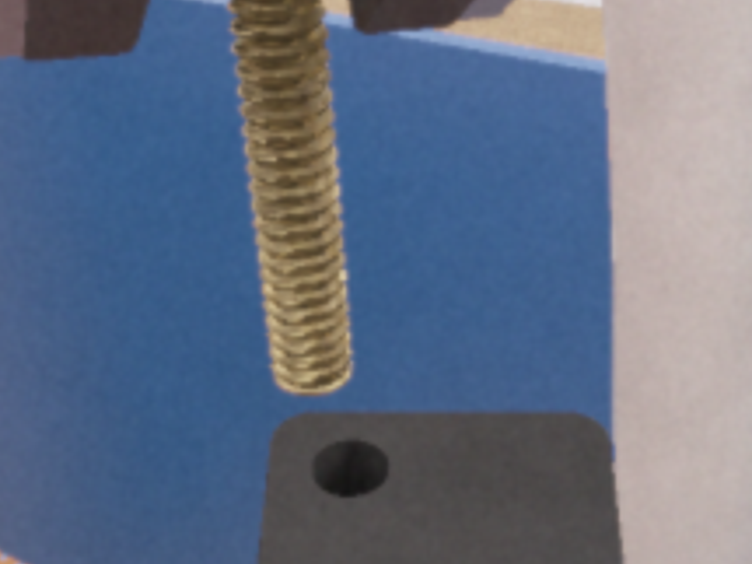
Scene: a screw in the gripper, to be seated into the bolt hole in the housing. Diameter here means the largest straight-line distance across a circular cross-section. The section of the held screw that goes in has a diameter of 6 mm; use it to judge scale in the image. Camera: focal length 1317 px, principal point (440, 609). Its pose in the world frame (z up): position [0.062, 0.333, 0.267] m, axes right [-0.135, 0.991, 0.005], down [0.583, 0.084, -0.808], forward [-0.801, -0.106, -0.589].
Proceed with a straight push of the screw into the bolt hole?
No. Swing the screw's tail end 7° closer to the camera, pivoting on its tip. Shift the screw 2.2 mm right and 0.8 mm farther from the camera. Then push it straight in.
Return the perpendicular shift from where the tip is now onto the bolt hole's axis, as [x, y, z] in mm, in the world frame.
[-1.2, 2.0, 0.3]
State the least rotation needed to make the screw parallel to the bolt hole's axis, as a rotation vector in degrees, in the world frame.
[-2, 7, 0]
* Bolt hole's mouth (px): (350, 468)
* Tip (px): (313, 374)
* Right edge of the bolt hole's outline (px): (389, 464)
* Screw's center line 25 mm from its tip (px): (279, 36)
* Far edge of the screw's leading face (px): (311, 352)
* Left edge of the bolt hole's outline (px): (310, 471)
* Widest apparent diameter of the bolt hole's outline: 79 px
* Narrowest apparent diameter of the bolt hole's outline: 57 px
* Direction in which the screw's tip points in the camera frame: [0.01, 0.70, 0.72]
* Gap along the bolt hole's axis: 11.1 mm
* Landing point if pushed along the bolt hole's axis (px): (323, 477)
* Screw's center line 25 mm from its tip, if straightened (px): (280, 60)
